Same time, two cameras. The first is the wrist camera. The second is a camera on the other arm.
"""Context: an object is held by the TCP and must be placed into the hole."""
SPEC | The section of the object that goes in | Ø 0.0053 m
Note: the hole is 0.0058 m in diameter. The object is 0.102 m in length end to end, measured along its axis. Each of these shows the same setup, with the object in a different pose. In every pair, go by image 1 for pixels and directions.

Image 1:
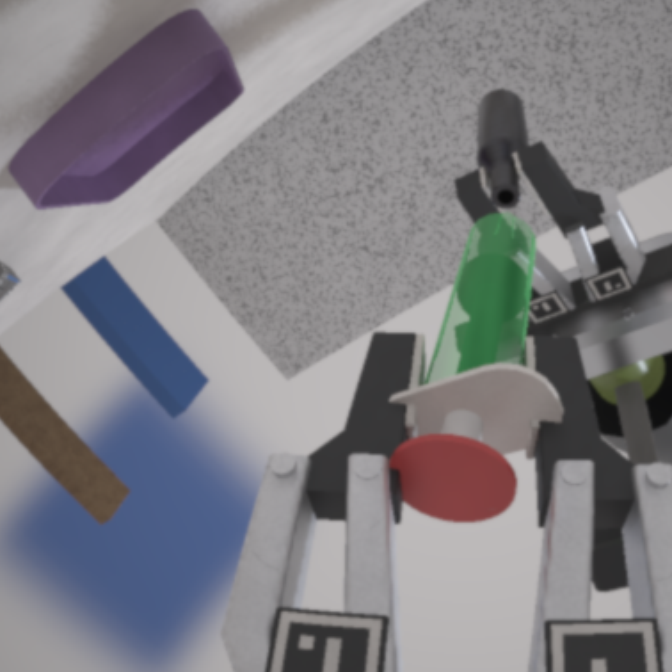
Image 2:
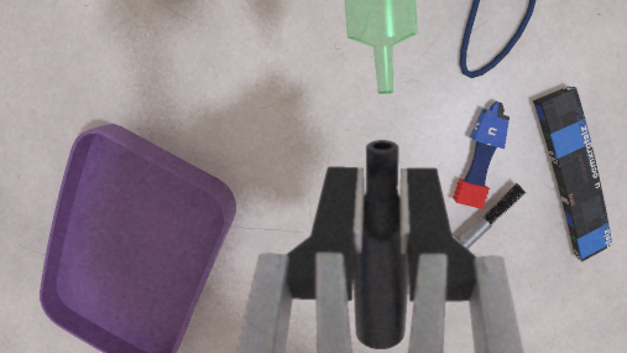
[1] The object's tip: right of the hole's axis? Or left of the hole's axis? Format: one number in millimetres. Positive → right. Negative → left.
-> 0.2

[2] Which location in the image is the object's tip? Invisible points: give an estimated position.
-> x=507, y=218

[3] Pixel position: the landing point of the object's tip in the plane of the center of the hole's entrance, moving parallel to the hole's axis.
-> x=506, y=192

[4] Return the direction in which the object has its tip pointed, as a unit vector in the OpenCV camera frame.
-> [0.15, -0.67, 0.73]

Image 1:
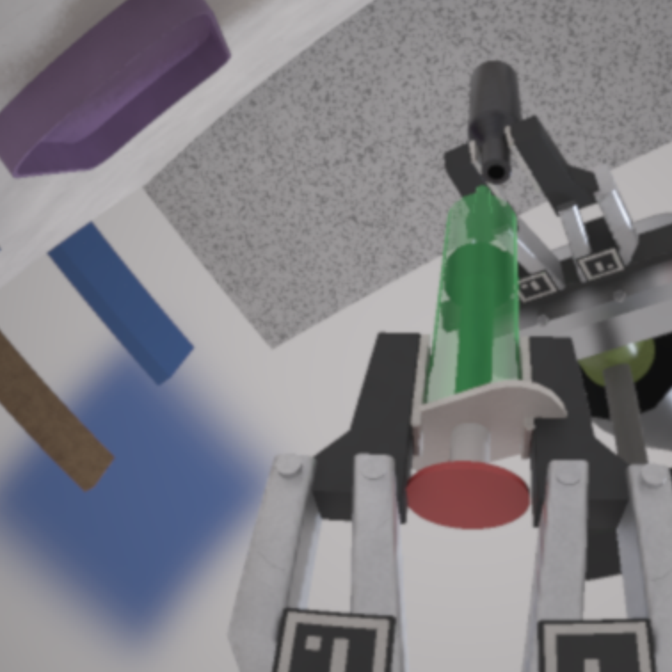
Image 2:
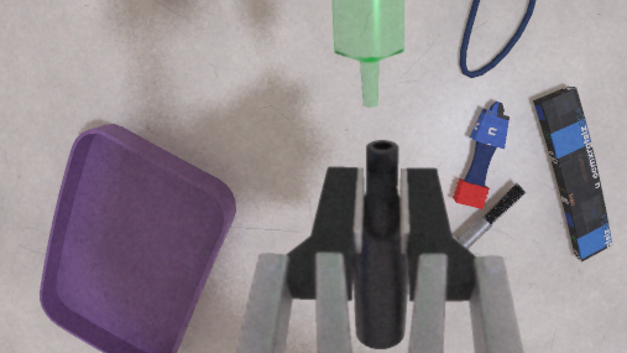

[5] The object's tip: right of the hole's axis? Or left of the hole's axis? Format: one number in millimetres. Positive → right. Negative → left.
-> -3.9

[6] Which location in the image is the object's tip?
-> x=483, y=191

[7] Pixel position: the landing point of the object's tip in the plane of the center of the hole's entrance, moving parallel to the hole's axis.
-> x=483, y=172

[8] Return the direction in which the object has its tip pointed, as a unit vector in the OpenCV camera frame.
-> [0.05, -0.77, 0.64]

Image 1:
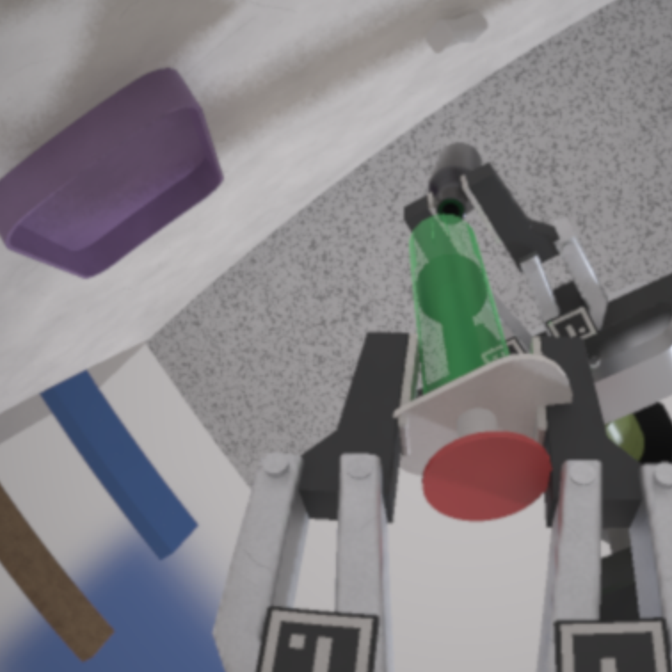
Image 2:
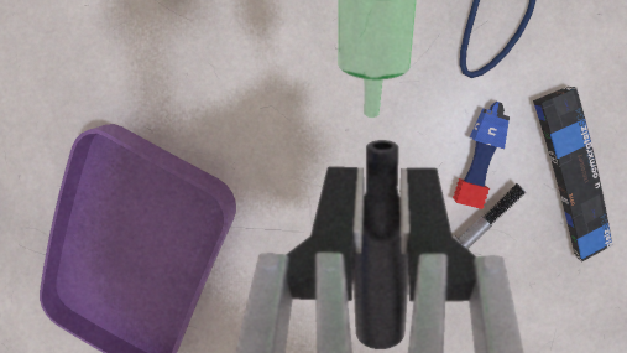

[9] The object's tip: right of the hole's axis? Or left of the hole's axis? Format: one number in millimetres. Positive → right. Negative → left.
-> -3.3

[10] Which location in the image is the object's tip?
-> x=438, y=220

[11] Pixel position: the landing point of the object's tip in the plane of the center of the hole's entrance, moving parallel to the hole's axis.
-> x=440, y=212

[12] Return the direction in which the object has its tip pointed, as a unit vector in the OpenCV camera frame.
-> [-0.12, -0.66, 0.74]

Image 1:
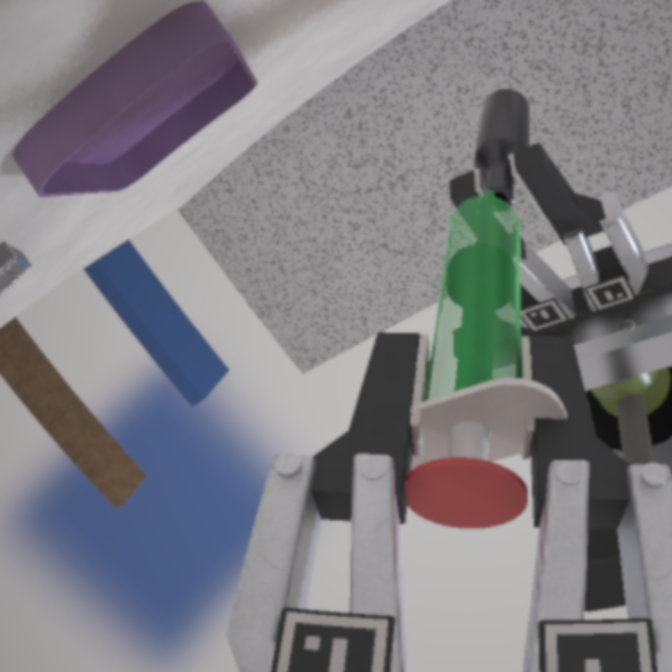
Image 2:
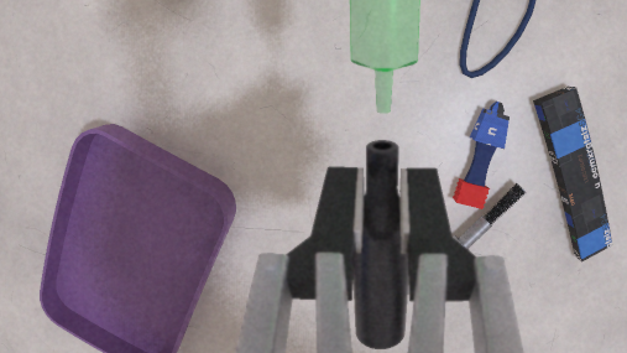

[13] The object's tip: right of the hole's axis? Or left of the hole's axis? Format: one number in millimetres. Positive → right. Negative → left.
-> -3.5

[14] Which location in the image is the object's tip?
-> x=487, y=195

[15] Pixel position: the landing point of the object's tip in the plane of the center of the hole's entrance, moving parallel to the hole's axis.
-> x=488, y=182

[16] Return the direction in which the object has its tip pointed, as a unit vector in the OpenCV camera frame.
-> [0.06, -0.75, 0.65]
